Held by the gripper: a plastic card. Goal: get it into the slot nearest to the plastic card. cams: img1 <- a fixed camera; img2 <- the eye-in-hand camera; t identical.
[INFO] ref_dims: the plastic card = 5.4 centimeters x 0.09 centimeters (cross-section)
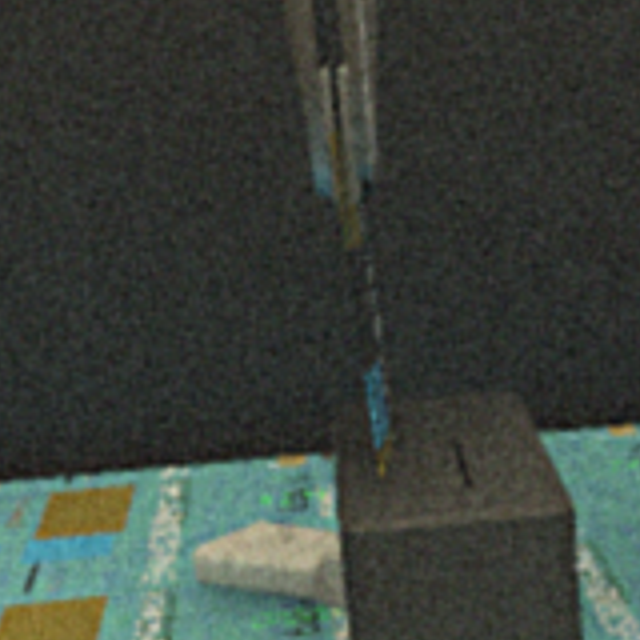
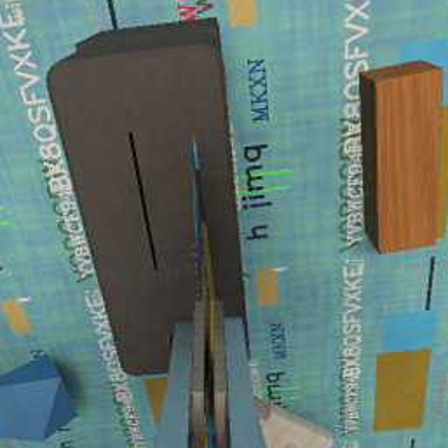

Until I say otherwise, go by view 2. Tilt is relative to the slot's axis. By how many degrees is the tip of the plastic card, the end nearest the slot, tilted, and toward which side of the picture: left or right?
4.1° to the left
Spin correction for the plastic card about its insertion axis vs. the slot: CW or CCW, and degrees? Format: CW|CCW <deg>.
CCW 6.3
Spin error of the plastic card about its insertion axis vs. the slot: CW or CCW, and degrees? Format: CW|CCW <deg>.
CW 6.3
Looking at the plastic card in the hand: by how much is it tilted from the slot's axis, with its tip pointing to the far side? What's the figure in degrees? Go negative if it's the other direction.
-3.7
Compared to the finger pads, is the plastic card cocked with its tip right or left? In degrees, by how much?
Left, 3.8°
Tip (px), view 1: (391, 457)
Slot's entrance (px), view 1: (461, 461)
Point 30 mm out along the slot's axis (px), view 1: (452, 352)
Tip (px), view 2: (194, 209)
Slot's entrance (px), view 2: (144, 207)
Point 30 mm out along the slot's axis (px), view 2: (134, 245)
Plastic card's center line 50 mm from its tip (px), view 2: (202, 294)
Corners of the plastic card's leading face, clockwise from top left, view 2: (192, 140), (195, 140), (196, 268), (194, 268)
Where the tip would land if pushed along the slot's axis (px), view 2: (194, 207)
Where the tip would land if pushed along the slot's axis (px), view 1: (391, 465)
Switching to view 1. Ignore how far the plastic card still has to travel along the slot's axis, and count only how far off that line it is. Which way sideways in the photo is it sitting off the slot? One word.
left
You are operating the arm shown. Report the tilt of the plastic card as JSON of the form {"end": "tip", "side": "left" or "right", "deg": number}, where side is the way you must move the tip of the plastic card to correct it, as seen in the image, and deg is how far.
{"end": "tip", "side": "left", "deg": 3.1}
